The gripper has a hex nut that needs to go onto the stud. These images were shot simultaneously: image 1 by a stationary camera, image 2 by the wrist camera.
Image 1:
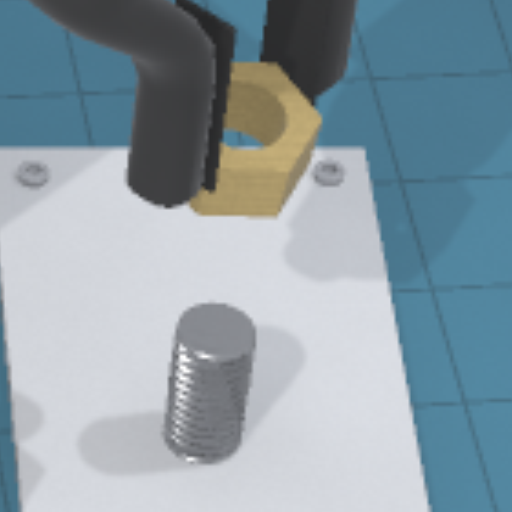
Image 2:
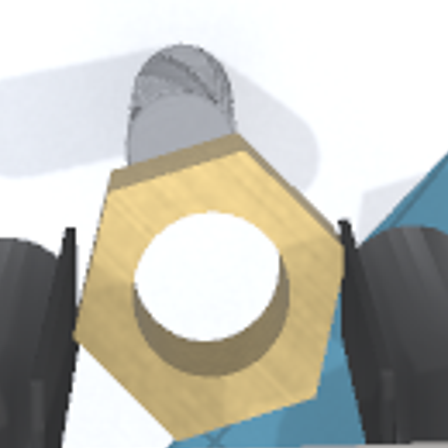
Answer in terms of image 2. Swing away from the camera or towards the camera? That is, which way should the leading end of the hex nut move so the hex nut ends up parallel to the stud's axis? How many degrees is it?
7 degrees towards

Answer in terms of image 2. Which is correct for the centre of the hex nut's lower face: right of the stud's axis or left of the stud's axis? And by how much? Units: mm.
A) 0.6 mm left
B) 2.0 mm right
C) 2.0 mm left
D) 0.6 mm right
B

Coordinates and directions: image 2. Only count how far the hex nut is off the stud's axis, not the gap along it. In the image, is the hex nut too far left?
No
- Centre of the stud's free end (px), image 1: (216, 329)
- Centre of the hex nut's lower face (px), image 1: (229, 163)
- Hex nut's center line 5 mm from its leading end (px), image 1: (237, 135)
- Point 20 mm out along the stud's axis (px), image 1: (233, 210)
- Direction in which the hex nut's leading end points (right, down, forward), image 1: [-0.15, 0.58, 0.80]
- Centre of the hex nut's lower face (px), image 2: (206, 264)
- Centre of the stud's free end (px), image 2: (181, 147)
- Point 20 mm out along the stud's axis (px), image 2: (179, 222)
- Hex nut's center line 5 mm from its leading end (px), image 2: (209, 281)
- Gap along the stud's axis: 28.9 mm
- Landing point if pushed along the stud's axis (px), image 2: (203, 147)
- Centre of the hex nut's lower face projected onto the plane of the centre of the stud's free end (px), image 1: (206, 337)
